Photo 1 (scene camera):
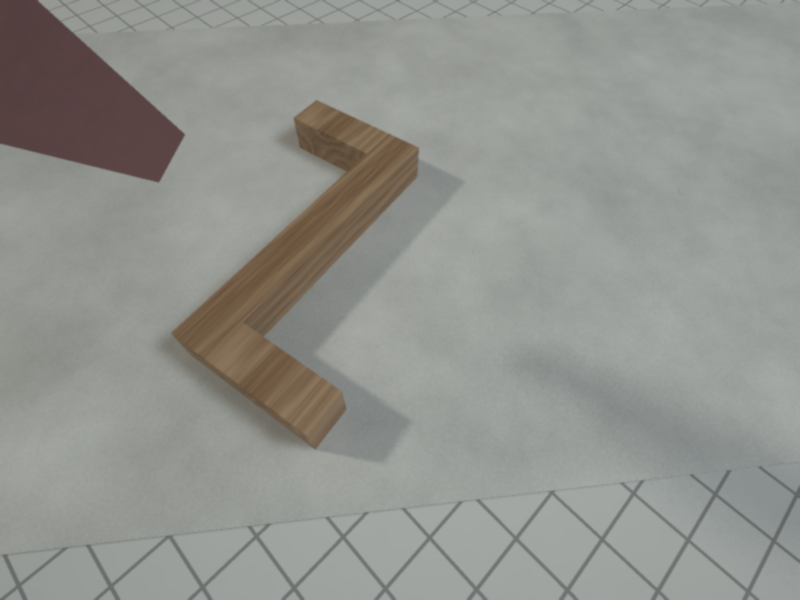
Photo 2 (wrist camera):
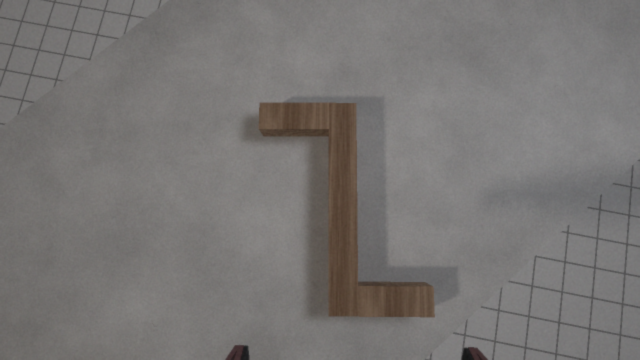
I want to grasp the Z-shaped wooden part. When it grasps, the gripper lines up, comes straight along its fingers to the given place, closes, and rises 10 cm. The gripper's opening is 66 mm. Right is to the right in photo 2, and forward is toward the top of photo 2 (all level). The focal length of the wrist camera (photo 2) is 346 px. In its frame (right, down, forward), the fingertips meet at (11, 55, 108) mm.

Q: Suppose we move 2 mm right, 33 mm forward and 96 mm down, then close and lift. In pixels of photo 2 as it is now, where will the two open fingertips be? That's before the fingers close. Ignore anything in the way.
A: (288, 238) and (398, 238)

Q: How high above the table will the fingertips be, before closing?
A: 9 mm

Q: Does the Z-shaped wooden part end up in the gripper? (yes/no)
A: yes
